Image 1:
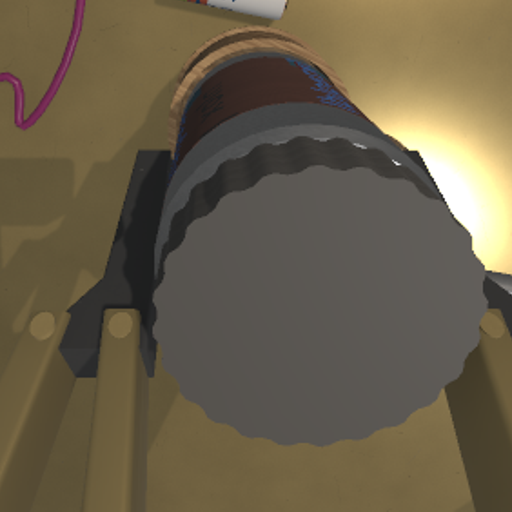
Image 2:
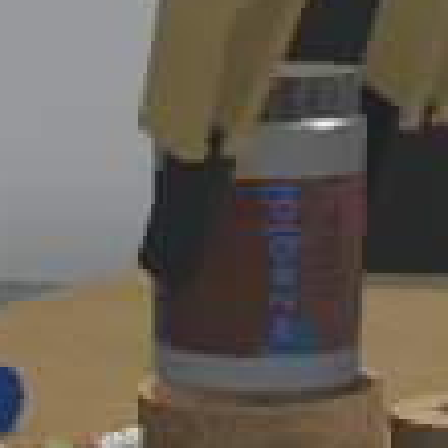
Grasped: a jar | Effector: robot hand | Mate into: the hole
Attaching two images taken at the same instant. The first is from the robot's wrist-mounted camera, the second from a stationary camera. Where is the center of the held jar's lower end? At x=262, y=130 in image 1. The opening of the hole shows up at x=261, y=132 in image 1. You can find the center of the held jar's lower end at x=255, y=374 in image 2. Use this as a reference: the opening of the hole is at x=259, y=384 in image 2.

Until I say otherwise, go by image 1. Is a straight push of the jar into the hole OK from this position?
Not yet. Tilt the jar's tail end 3° toward the viewer, pivoting on its leading end. Then guide it straight in.
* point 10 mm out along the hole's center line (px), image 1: x=263, y=141
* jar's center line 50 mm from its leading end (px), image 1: x=283, y=199
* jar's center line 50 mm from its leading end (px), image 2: x=257, y=206
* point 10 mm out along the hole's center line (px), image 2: x=258, y=350
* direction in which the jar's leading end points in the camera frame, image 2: [0.01, 0.97, 0.22]
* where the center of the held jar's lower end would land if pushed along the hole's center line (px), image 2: x=255, y=383
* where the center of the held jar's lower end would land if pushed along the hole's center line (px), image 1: x=261, y=127
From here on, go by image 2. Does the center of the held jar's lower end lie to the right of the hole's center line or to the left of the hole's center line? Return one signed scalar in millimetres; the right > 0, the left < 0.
-1
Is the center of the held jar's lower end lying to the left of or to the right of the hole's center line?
left
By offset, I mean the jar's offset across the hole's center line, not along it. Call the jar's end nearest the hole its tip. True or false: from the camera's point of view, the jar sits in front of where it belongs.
False
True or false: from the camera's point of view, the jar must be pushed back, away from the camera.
False
